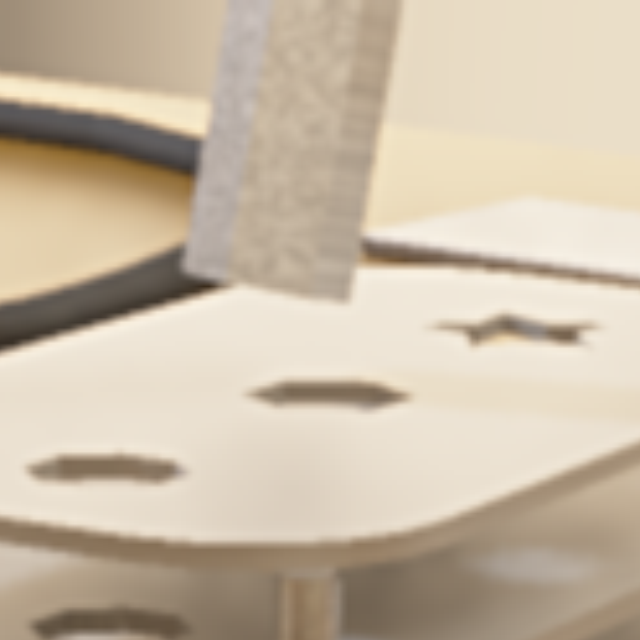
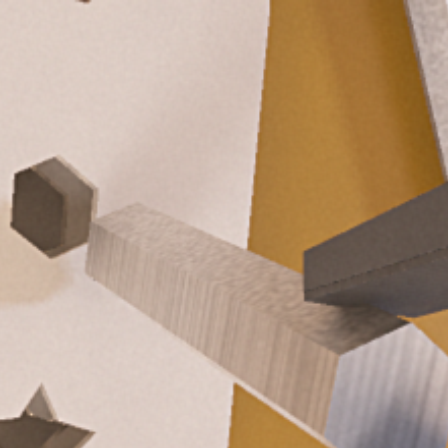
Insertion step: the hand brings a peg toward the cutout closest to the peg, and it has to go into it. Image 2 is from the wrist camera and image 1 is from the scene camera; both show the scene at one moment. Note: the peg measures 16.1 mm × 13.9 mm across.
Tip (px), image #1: (266, 287)
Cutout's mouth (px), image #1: (328, 395)
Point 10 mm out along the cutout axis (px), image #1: (328, 288)
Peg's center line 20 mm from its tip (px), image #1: (303, 75)
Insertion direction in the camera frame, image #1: [-0.04, 0.93, 0.38]
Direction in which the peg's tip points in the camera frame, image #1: [-0.21, 0.95, 0.23]
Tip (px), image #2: (129, 253)
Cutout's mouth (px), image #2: (55, 207)
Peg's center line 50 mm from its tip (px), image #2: (237, 314)
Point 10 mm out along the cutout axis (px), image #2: (77, 203)
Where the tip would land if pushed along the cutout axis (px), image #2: (110, 255)
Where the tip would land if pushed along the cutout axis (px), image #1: (268, 372)

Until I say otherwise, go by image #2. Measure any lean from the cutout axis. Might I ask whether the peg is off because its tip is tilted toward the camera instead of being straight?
No

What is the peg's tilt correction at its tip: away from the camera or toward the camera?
The tip needs 8° toward the camera.

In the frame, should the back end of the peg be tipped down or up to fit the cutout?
up

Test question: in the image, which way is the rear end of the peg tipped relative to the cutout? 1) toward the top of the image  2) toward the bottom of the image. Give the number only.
2

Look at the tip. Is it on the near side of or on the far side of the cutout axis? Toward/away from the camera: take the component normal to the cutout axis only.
Far side

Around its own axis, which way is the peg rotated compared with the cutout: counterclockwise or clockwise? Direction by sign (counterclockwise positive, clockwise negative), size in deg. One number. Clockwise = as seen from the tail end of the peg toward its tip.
0

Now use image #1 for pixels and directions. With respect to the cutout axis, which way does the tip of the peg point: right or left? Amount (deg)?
Left, 11°

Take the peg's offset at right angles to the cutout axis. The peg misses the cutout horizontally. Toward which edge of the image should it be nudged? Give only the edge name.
right

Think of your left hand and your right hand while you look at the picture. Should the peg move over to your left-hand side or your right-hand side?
It should move over to the right-hand side.

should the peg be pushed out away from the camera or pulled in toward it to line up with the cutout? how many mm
pulled in toward the camera, 10 mm

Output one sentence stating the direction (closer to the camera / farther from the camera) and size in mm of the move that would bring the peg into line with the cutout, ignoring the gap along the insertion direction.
Move it 10 mm closer to the camera.
